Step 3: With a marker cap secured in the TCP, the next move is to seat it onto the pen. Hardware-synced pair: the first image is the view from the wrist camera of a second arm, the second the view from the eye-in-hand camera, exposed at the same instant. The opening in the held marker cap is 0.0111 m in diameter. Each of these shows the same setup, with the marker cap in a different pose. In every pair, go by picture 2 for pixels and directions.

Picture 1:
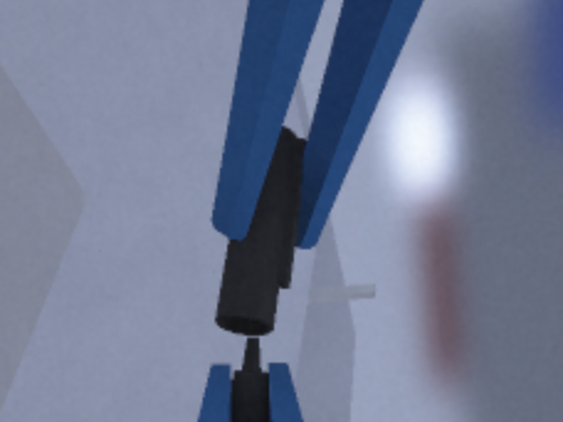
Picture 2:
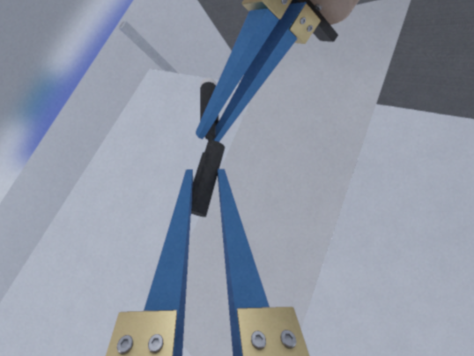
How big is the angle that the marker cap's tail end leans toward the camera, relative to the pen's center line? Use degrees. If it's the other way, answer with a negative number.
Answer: -12.8
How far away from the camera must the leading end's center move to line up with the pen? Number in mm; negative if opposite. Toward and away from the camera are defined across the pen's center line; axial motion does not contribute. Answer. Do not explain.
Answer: 1.8
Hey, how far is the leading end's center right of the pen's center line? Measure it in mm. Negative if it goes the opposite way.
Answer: 4.3
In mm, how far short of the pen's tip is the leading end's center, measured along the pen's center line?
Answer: 2.5 mm

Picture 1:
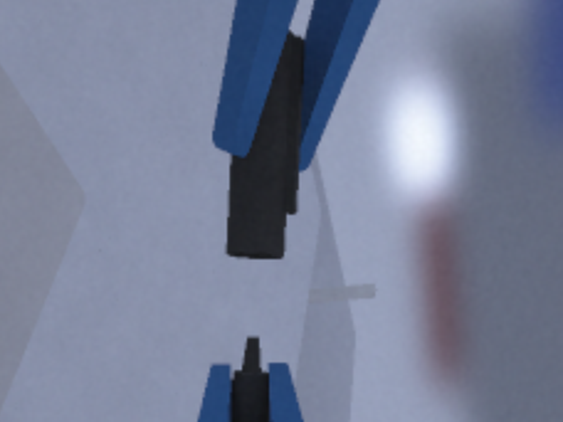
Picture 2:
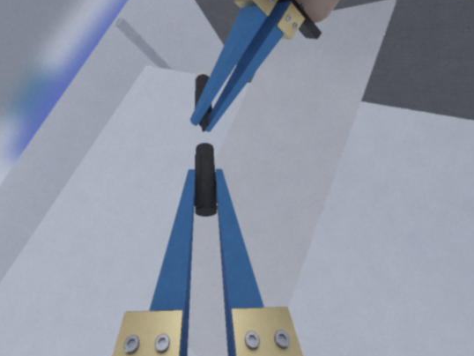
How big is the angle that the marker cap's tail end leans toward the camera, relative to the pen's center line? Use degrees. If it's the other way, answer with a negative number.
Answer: 0.0
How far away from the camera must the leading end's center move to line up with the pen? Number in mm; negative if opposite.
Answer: 0.1
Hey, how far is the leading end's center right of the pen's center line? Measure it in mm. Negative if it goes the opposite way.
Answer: 0.7
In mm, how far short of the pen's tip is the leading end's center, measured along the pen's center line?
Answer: 19.1 mm
